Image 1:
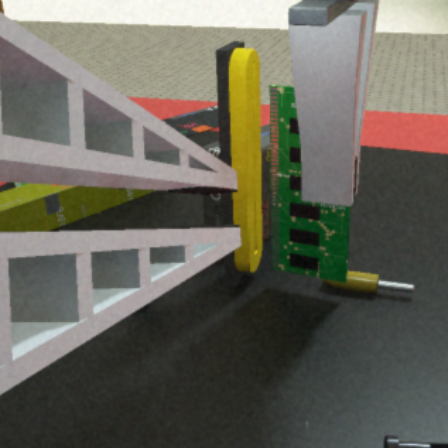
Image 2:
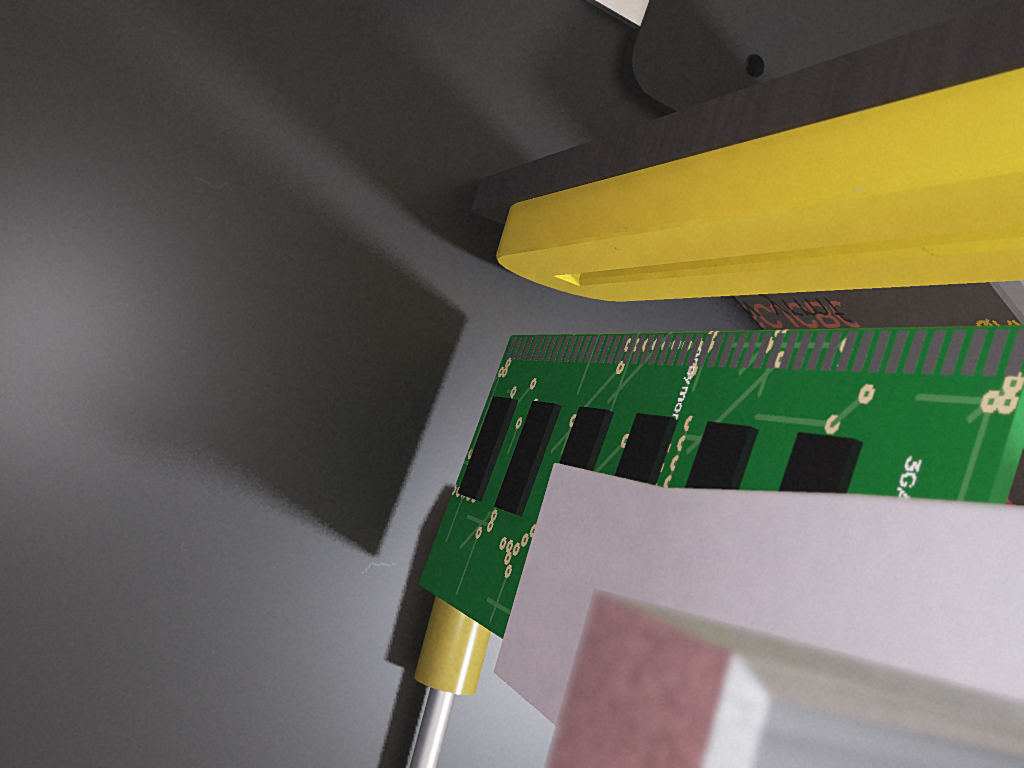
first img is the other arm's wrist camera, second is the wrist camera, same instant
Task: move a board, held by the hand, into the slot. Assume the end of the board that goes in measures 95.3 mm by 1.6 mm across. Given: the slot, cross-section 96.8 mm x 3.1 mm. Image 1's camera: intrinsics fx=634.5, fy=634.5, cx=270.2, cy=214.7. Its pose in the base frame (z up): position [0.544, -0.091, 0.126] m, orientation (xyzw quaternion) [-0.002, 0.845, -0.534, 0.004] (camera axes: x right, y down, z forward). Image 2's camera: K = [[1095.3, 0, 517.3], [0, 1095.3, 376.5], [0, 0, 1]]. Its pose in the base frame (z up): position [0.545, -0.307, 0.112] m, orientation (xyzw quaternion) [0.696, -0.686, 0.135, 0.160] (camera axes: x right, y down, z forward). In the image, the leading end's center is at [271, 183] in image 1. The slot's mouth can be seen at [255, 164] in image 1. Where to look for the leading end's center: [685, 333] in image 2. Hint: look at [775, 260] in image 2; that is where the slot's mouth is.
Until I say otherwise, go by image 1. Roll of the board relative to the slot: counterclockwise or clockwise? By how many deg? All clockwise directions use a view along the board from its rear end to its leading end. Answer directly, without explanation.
Counterclockwise, 1.1°
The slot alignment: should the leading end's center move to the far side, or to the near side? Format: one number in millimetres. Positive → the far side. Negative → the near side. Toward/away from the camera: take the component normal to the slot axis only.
0.5
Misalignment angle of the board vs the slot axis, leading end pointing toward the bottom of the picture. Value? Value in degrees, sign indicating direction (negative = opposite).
-1.4
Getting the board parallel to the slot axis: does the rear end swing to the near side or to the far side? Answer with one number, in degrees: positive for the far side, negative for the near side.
3.9
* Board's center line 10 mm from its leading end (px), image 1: [290, 185]
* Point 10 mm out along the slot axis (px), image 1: [274, 166]
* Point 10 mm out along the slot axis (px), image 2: [750, 351]
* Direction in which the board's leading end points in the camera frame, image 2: [0.34, -0.93, 0.12]
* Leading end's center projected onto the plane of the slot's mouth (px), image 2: [708, 253]
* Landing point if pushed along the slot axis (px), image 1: [253, 180]
